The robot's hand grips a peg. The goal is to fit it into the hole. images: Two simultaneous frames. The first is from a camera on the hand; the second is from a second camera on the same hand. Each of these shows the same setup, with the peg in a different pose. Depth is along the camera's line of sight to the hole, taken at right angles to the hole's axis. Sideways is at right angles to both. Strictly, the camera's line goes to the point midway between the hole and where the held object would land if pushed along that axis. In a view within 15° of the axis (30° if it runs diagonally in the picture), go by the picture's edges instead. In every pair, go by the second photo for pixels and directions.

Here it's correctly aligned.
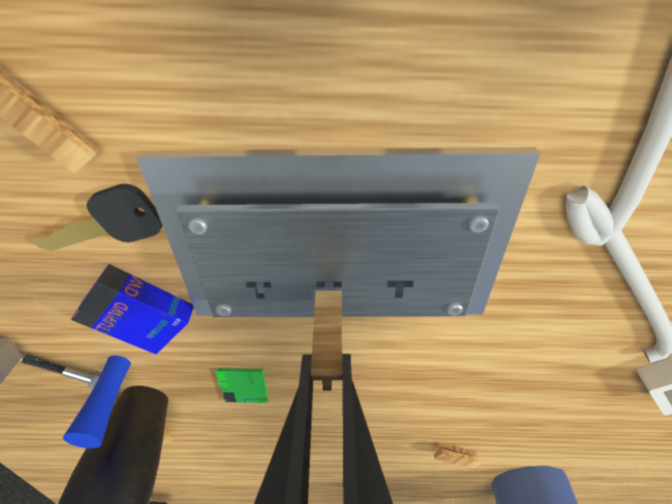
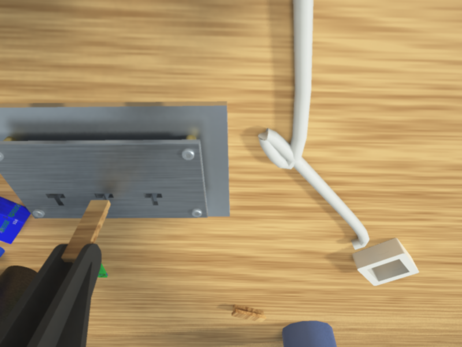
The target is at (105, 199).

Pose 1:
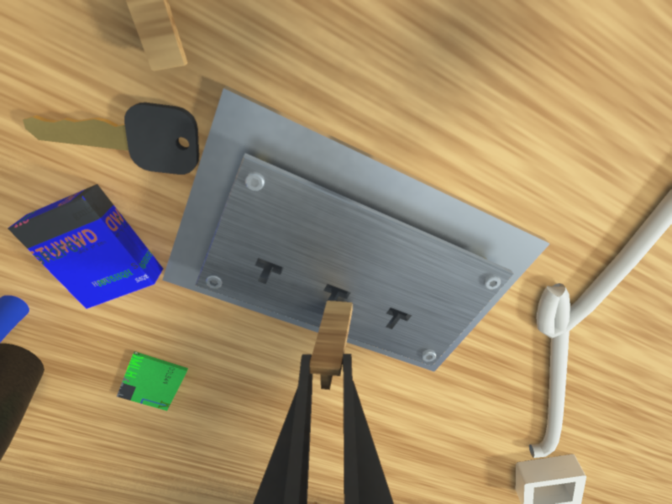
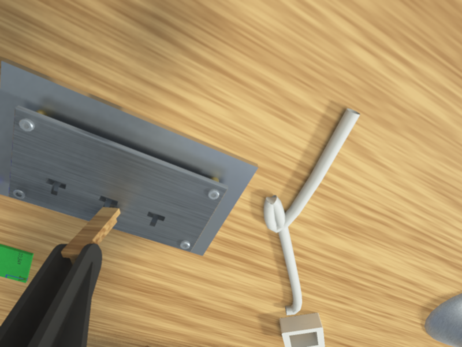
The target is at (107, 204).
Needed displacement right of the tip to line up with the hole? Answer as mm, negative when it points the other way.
-4.9

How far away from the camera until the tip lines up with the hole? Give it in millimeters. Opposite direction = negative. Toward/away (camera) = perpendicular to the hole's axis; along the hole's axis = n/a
-3.4

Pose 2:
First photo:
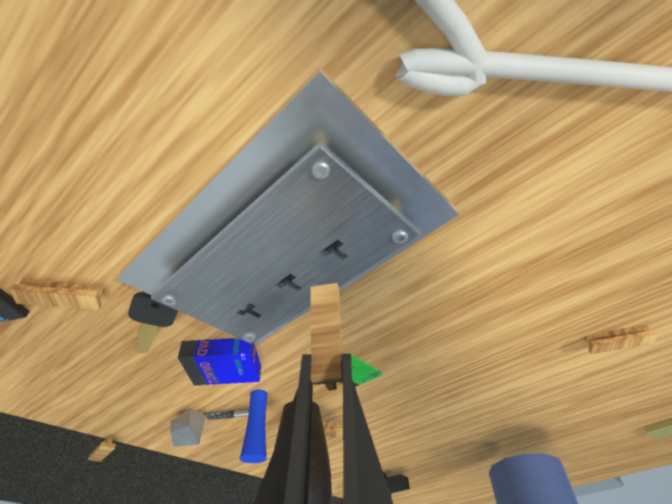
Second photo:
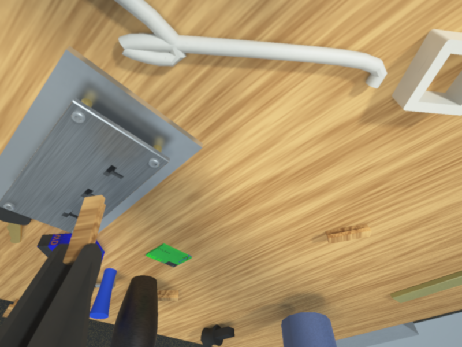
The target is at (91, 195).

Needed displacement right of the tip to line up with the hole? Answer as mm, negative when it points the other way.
-3.9

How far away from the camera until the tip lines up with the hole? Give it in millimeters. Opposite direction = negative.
20.6

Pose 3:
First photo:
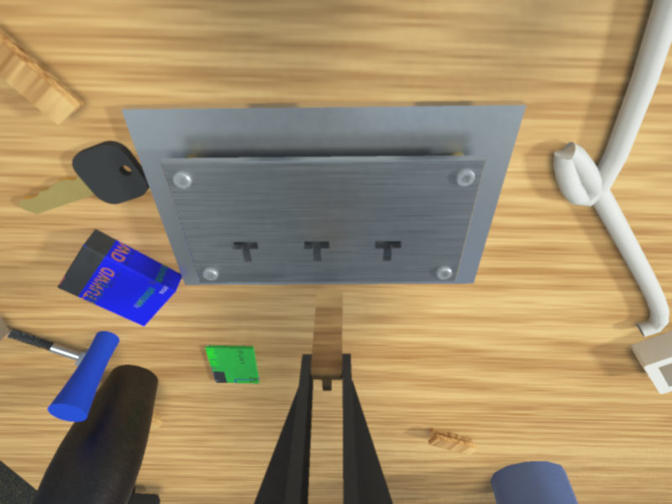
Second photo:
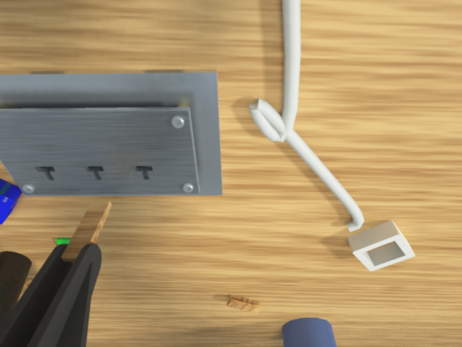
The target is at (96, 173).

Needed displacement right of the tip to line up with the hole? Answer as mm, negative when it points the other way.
-10.8

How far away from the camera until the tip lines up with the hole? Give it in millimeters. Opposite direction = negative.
-7.1

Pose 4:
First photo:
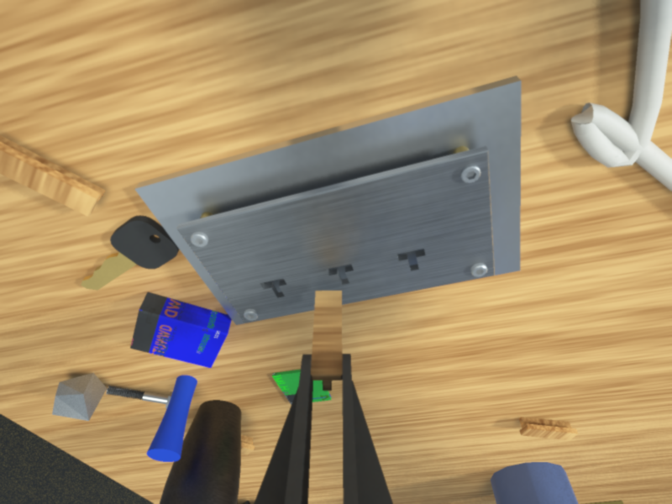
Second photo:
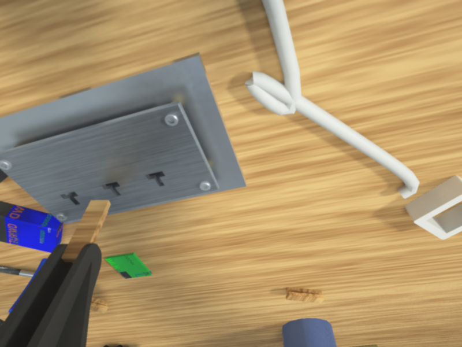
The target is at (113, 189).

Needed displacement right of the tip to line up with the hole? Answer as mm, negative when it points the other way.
1.5

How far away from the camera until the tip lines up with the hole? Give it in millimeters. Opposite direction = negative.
-6.4
